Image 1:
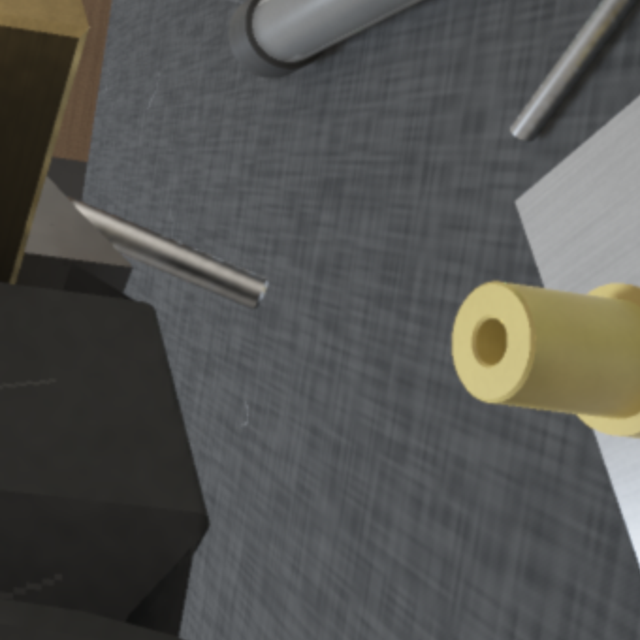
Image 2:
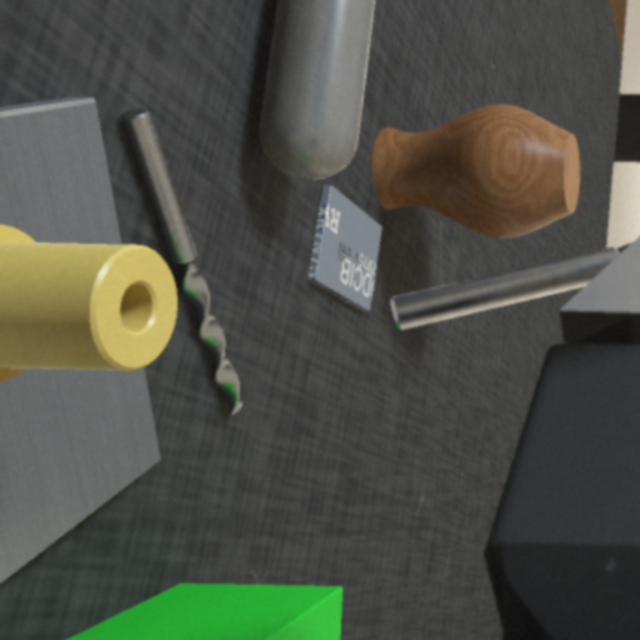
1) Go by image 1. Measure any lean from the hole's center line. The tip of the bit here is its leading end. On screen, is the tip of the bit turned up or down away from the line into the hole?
down
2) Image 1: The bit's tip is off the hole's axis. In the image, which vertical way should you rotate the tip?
Up
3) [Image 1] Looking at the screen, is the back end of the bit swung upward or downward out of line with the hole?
upward
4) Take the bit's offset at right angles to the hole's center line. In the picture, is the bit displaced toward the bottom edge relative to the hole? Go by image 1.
No
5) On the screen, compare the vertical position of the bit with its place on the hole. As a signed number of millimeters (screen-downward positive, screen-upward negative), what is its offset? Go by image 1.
-1.7 mm
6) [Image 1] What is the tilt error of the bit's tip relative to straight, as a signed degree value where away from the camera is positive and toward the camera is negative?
-20°
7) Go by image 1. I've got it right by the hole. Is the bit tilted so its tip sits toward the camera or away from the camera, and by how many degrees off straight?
Tip toward the camera, 20°
